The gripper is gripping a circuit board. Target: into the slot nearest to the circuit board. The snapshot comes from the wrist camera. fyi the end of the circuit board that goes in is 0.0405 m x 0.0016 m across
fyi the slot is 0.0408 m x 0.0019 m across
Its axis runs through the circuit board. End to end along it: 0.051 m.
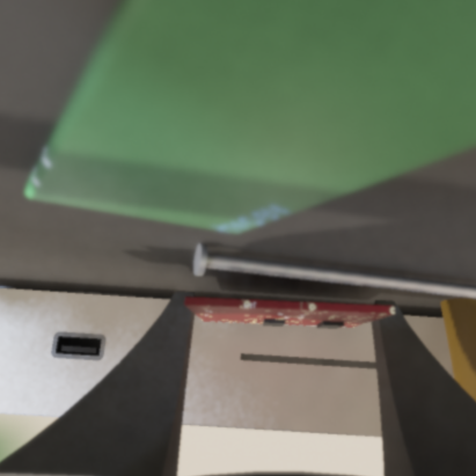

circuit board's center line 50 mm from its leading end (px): (290, 305)
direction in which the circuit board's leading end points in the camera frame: [-0.04, 0.29, 0.96]
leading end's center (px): (277, 321)
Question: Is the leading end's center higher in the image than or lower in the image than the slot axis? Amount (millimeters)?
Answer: higher, 10.4 mm
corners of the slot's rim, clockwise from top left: (240, 353), (384, 362), (383, 369), (240, 360)
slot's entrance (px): (312, 361)
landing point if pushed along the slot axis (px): (276, 323)
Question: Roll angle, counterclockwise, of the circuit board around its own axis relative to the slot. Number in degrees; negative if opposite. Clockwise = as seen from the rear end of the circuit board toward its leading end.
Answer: 1
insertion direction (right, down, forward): [-0.04, 0.29, 0.96]
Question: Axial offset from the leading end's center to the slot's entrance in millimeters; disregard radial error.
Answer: Can't tell exactly from nearly end-on: probably 0 to 15 mm. A side view would settle it.
